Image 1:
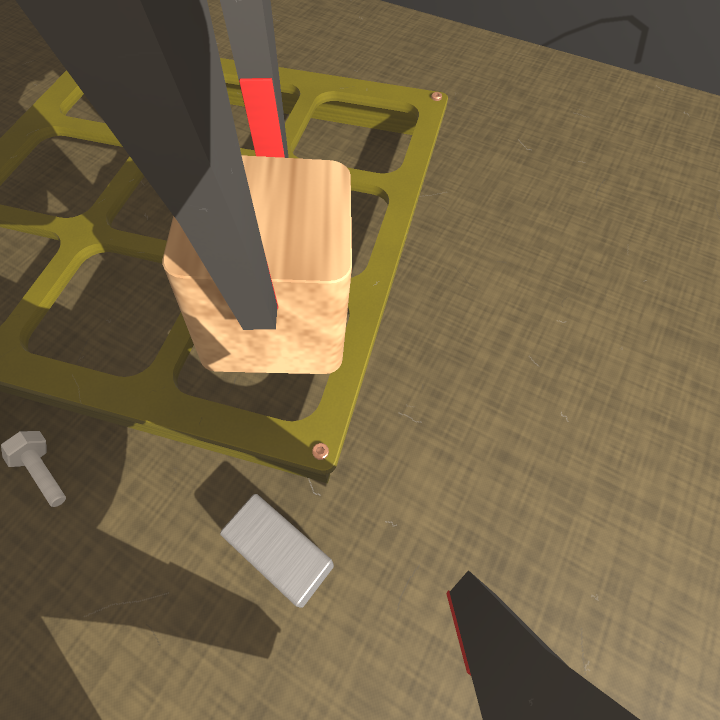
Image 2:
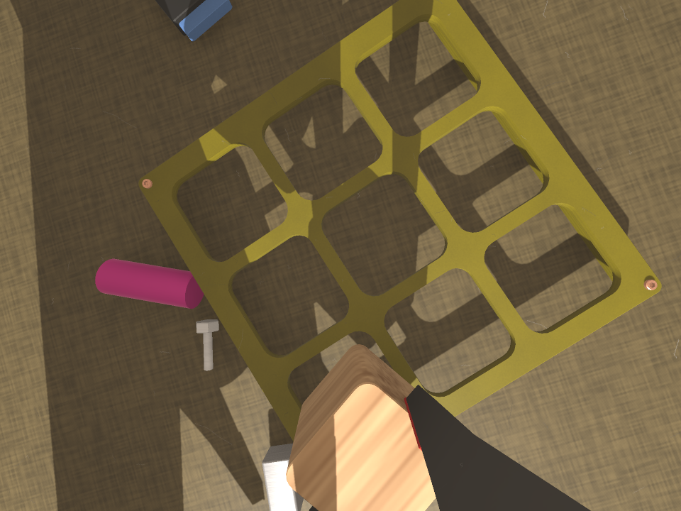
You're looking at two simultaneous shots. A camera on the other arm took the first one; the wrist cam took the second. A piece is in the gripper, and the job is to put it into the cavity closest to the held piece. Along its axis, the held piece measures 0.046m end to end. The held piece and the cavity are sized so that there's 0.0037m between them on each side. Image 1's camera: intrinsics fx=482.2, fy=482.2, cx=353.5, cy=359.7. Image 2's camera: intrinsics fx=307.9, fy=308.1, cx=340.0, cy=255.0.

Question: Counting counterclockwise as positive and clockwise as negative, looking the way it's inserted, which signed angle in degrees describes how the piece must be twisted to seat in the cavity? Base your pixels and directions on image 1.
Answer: -17°

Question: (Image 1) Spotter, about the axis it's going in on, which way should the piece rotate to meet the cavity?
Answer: Clockwise

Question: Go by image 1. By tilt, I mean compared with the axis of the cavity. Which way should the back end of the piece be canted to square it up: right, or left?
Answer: It should be canted left.

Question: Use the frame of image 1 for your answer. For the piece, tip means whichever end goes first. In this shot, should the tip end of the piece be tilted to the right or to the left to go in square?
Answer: It should be tilted to the right.

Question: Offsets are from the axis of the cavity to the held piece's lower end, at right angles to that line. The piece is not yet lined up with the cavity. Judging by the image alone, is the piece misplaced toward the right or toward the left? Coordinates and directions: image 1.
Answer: Toward the right

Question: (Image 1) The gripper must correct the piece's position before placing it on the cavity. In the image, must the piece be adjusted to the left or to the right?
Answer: To the left

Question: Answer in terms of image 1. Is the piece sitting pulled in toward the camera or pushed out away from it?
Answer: Pushed out away from the camera, 2.2 mm.

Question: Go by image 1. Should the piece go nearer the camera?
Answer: Yes

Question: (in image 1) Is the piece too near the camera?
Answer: No
